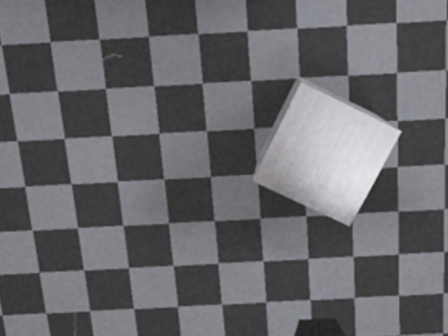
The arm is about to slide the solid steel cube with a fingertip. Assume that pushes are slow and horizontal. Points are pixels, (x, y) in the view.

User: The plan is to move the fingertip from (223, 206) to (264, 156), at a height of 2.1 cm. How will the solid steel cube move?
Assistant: It slides, and turns clockwise by about 20° (seen from above).
